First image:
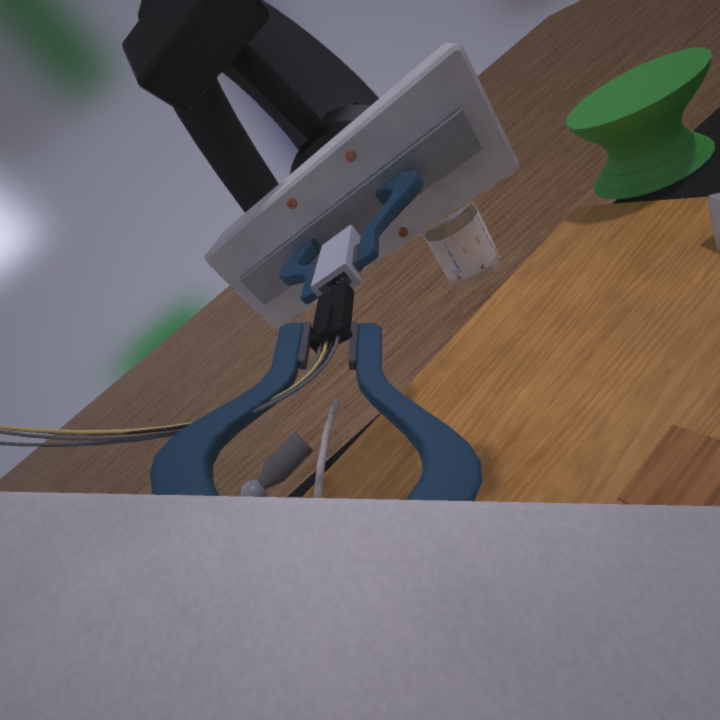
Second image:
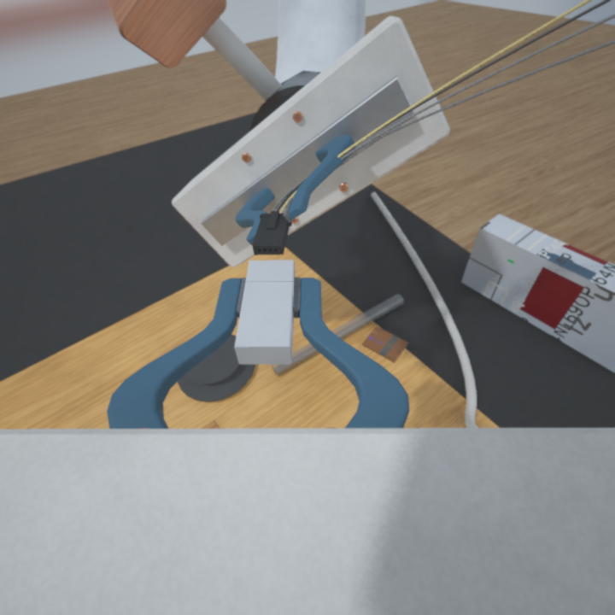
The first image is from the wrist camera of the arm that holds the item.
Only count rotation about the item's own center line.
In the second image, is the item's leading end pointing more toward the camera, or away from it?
Toward
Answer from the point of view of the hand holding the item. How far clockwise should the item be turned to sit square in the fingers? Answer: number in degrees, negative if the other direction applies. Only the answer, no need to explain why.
32
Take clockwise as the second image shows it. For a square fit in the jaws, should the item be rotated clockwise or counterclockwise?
Counterclockwise
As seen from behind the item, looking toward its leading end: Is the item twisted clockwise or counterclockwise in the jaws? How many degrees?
Counterclockwise, 32 degrees
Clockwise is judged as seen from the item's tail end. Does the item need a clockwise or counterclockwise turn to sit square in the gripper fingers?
Clockwise
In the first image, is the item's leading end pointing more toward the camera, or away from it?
Away
